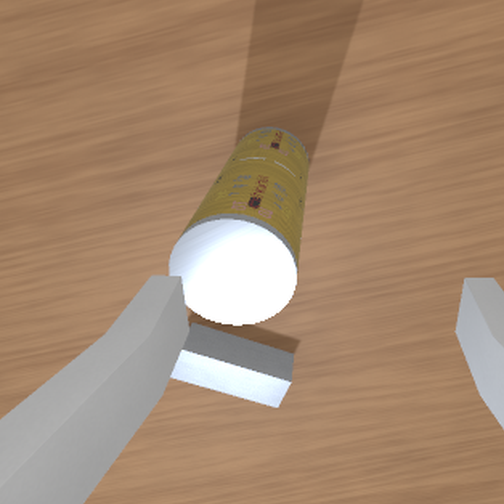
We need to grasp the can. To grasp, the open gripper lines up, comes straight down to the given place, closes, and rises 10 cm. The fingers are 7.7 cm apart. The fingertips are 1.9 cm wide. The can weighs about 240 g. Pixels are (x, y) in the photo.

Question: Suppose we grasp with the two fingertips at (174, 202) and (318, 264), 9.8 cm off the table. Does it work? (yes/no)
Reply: yes
